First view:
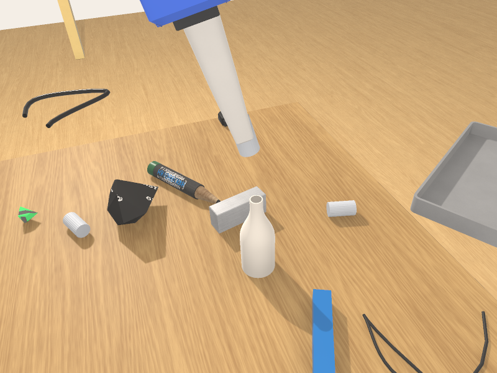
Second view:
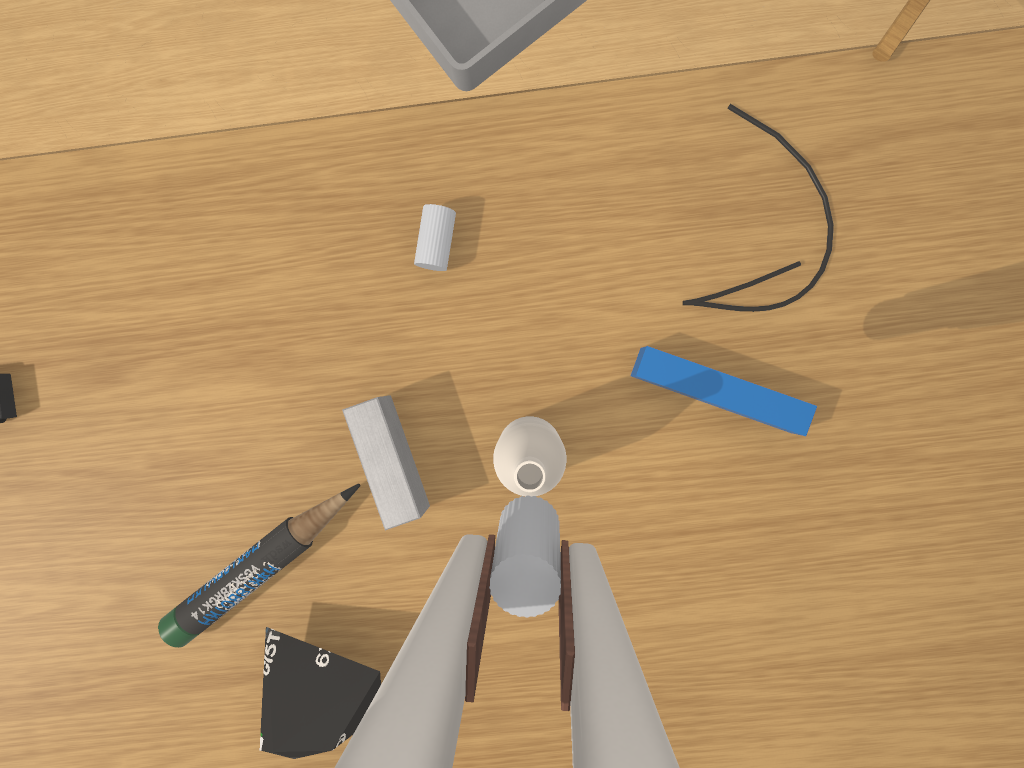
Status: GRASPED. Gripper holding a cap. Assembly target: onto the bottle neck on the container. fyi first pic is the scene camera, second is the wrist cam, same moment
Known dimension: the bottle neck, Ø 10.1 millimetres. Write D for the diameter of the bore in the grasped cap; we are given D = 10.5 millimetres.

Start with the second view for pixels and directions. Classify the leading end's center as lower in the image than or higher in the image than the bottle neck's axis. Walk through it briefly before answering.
Leading end at (529, 522), bottle neck at (529, 476)
Gap along the axis ≈ 43.4 mm
Pushed straight on, it lands at (529, 487)
Its miss has a component of 10.7 px down in the image
Scale that way ≈ 3.15 px/mm
Offset = 10.7 / 3.15 = 3.4 mm
So: Lower

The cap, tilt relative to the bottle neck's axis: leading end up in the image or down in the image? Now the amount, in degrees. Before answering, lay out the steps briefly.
Leading end at (529, 522)
20 mm back along its center line: (526, 571)
If it were straight, that would be at (529, 547)
The difference has a component of 24.5 px down in the image
At about 4.87 px/mm, that's 24.5 / 4.87 = 5.0 mm
Its tail end leans asin(5.0 / 20) = 14° that way, so its leading end points up in the image
So: Up, 14 deg

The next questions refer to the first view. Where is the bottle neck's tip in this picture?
(256, 199)

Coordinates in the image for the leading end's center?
(249, 150)

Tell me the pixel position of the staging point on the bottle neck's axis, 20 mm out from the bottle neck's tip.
(255, 177)

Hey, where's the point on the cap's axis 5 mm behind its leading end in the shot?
(247, 144)

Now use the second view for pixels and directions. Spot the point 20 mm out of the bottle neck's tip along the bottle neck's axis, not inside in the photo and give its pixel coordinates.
(529, 489)

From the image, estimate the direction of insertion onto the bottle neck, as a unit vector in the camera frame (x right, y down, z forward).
[0.03, -0.01, 1.00]

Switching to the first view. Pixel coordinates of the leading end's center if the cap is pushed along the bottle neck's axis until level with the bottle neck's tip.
(251, 199)
